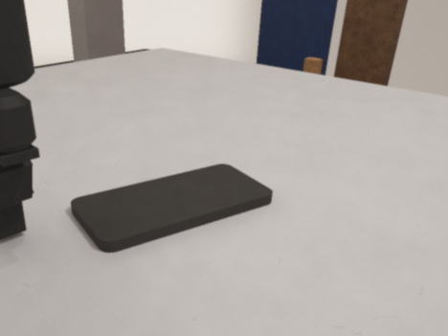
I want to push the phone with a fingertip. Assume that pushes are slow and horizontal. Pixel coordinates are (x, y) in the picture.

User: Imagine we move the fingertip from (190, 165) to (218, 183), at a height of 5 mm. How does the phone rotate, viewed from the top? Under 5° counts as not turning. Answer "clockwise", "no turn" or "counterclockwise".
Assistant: clockwise

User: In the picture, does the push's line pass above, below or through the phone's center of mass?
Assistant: Above it

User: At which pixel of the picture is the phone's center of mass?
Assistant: (175, 201)

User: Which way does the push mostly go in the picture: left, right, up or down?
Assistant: right
